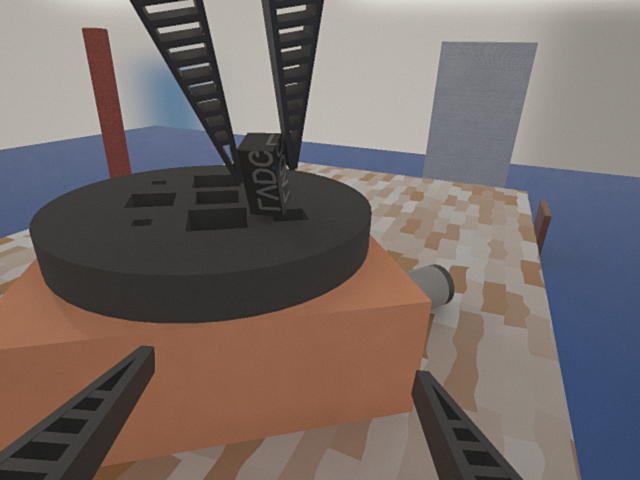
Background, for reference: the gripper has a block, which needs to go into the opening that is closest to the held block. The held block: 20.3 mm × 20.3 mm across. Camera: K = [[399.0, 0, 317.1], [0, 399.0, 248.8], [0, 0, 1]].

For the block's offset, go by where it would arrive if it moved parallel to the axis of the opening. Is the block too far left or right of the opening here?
left
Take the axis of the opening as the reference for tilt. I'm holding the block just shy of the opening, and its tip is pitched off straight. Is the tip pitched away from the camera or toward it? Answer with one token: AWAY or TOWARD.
AWAY
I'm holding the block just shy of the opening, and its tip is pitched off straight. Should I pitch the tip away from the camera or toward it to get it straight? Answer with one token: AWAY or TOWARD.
TOWARD
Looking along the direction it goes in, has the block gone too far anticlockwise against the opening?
No
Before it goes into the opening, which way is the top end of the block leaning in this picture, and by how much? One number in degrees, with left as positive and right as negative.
7°
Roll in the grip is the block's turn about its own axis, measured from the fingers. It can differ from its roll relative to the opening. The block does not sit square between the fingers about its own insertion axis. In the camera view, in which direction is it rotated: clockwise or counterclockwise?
Clockwise
